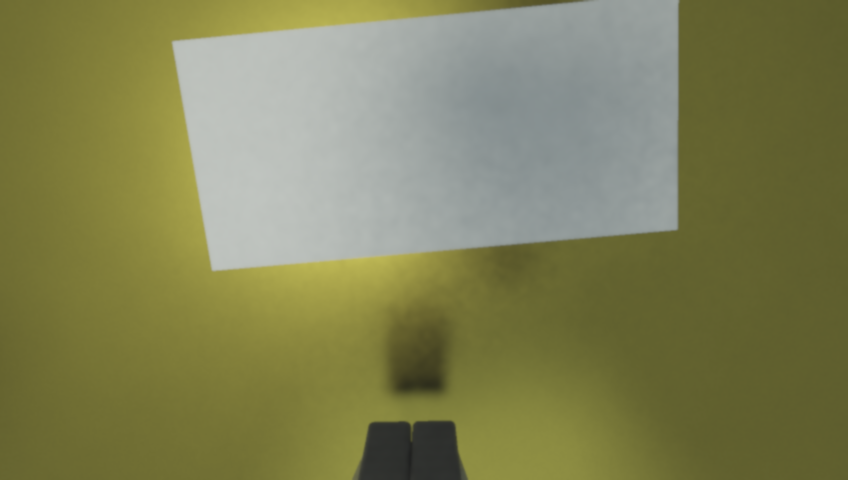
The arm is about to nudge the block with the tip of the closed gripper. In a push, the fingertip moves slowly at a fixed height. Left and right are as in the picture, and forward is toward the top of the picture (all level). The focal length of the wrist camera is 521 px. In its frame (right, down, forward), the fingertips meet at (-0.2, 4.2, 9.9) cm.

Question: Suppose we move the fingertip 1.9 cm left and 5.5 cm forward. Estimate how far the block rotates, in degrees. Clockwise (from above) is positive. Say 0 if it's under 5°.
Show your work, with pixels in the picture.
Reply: The push goes from (412, 461) to (299, 168).
In the picture, it goes mostly up.
The center of mass is at (432, 138).
The push's line passes left of the center of mass.
Pushing up, left of the center of mass, turns it clockwise.
Answer: 30

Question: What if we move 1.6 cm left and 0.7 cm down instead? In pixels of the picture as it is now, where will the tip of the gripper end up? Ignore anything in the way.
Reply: (335, 440)

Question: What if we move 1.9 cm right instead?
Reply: (515, 461)
